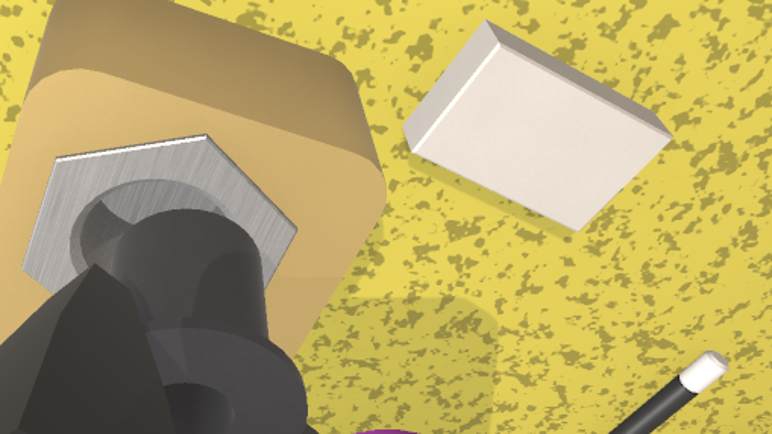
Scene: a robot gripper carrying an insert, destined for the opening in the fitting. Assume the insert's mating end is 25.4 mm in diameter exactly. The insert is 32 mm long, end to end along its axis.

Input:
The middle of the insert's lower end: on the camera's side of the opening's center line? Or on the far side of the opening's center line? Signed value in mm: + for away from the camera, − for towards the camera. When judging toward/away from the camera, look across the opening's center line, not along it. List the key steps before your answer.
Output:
Leading end at [186, 269], opening at [157, 251]
Gap along the axis ≈ 23.8 mm
Pushed straight in, it lands at [187, 188]
Its miss has a component of 63.7 px towards the camera
Scale that way ≈ 4.11 px/mm
Offset = 63.7 / 4.11 = 15.5 mm
So: -15.5
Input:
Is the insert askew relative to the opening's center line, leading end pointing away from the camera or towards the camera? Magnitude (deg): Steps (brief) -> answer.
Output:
If it were straight, the insert would be seen about 40° from end-on
It's seen about 40° from end-on
Its back end leans 40 - 40 = 0°
So: 0°
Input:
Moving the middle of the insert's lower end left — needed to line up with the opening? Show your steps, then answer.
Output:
Leading end at [186, 269], opening at [157, 251]
Gap along the axis ≈ 23.8 mm
Pushed straight in, it lands at [187, 188]
Its miss has a component of 28.1 px right
Scale that way ≈ 5.14 px/mm
Offset = 28.1 / 5.14 = 5.5 mm
So: Yes
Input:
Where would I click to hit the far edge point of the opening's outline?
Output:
[156, 308]
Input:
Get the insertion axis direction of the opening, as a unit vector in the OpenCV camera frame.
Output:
[0.00, -0.63, 0.78]
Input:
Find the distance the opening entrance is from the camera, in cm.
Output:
17.7 cm
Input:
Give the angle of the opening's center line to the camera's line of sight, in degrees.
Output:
39
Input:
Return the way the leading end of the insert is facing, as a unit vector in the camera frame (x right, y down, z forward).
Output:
[0.00, -0.63, 0.78]
